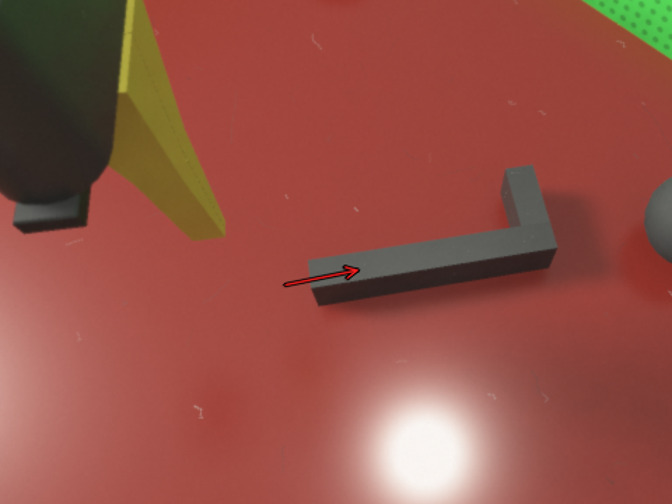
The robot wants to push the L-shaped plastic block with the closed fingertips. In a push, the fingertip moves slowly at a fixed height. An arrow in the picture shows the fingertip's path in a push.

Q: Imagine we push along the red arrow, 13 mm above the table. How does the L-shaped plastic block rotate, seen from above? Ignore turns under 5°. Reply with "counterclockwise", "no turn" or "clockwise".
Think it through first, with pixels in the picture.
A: The push goes from [285, 284] to [357, 270].
In the picture, it goes mostly right.
The center of mass is at [453, 251].
The push's line passes through the center of mass.
Pushing right, through the center of mass, slides it with almost no turn.
Answer: no turn
